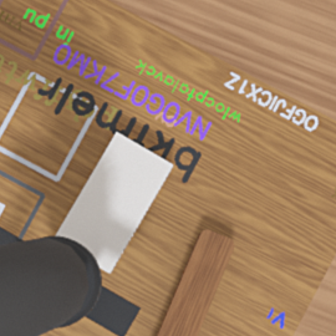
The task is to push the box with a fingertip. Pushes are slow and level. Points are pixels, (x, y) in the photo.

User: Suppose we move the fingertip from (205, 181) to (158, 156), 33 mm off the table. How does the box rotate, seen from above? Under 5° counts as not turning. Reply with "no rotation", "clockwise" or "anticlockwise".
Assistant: anticlockwise

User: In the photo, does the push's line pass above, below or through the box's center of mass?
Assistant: Above it

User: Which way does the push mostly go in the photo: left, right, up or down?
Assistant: left
